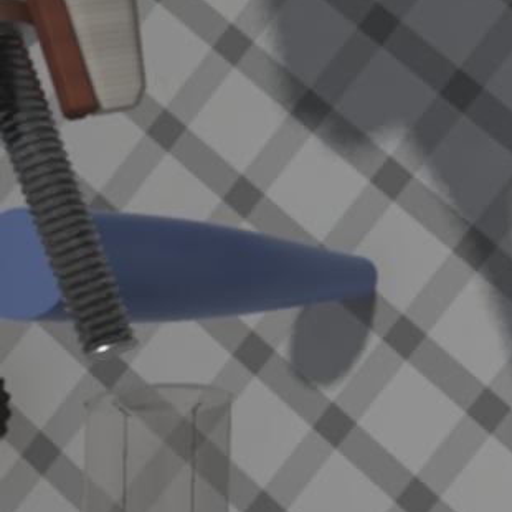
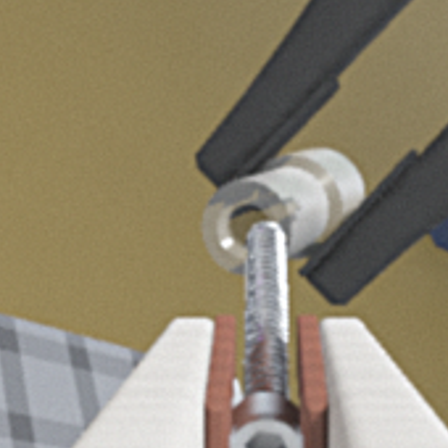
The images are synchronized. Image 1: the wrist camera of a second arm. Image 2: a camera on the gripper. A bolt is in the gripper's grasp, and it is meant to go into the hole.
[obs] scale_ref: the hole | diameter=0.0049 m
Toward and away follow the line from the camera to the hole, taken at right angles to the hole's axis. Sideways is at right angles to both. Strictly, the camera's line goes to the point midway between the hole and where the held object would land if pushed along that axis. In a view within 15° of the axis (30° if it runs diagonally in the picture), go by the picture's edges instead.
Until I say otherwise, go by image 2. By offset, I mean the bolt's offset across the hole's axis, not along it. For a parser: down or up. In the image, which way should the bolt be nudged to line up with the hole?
up
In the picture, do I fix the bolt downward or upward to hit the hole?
Fix it upward in the picture.
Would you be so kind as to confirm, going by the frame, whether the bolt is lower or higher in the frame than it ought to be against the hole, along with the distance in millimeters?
Lower, 1.8 mm
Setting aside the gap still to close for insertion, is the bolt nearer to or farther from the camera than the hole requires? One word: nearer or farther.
nearer
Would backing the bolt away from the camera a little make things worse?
No
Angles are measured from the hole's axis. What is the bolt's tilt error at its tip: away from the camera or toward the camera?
The tip is off by 2° away from the camera.
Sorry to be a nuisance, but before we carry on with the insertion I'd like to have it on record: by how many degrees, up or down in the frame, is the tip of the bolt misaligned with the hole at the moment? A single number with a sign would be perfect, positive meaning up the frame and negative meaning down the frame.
+29°
